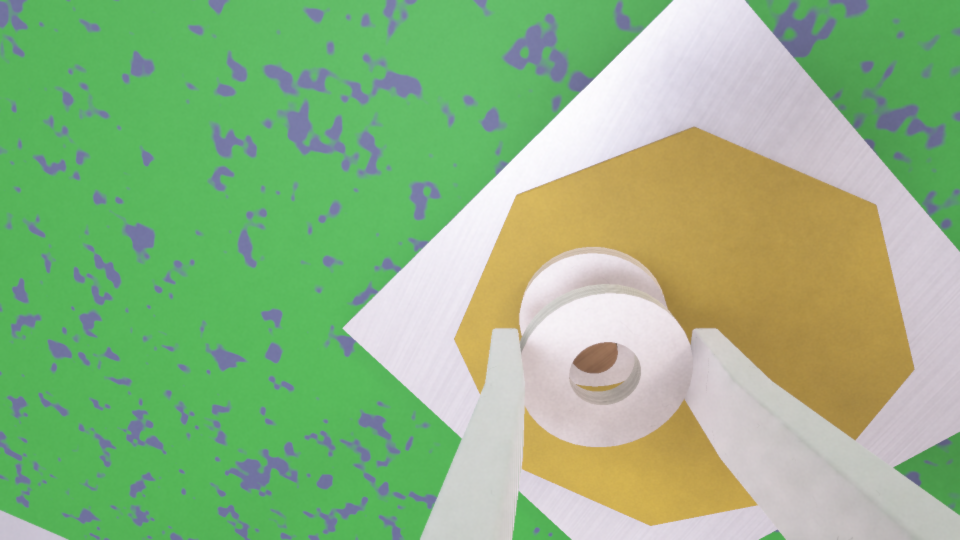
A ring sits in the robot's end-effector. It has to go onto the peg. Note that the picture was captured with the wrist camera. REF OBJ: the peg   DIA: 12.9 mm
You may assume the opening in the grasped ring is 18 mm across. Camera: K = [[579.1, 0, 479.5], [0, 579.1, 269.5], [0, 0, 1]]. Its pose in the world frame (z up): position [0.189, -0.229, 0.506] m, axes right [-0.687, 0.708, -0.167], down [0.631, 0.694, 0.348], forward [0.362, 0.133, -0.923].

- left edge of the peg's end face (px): (569,352)
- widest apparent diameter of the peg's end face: 49 px
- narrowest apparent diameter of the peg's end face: 42 px
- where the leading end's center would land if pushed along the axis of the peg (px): (599,352)
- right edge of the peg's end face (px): (617,352)
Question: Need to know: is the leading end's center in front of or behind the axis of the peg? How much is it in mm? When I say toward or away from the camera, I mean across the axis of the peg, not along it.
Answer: 0 mm
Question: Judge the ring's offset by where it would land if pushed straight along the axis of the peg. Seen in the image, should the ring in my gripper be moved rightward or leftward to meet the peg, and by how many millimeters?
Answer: Leftward, 2 mm
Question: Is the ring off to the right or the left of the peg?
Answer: It's off to the right.
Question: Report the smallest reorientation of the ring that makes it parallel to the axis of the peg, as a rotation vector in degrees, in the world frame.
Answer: [7, 7, 0]
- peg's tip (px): (593,352)
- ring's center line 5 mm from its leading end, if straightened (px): (600,371)
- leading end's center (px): (600,361)
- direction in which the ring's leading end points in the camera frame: [0.00, -0.34, 0.94]
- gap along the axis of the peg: 5 mm
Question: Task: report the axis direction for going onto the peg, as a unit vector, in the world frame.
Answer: [0.00, 0.00, -1.00]
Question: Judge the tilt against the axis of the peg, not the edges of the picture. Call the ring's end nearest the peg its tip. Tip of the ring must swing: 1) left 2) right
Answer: 2
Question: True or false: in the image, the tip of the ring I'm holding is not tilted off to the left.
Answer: False
